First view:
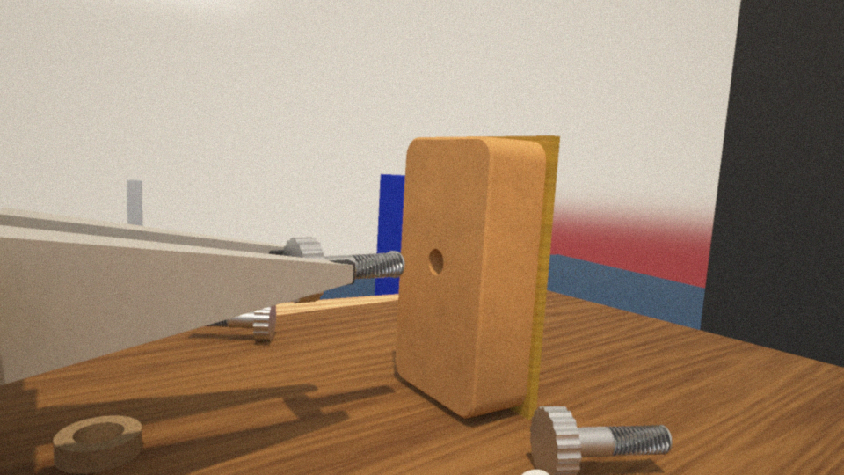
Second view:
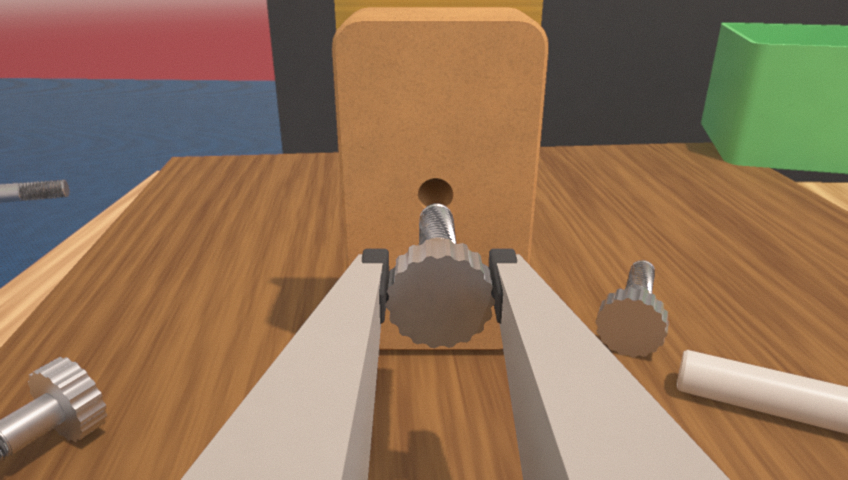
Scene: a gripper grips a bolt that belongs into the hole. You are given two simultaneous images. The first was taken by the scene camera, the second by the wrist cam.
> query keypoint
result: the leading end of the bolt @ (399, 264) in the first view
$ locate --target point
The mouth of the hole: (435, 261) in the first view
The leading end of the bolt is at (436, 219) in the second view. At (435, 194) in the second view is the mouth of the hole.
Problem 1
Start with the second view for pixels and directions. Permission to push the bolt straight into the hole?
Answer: Yes. It's lined up and straight, so push it straight in.
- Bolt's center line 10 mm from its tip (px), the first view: (377, 265)
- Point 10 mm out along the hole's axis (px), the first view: (416, 263)
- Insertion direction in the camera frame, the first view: [0.83, -0.02, 0.55]
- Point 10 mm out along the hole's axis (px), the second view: (436, 207)
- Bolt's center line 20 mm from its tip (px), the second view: (437, 251)
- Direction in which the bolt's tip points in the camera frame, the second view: [0.00, -0.44, 0.90]
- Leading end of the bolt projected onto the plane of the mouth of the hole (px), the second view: (435, 195)
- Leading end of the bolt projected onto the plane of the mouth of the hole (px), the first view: (435, 262)
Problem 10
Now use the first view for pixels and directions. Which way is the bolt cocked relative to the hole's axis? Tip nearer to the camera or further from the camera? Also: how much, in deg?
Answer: 0°
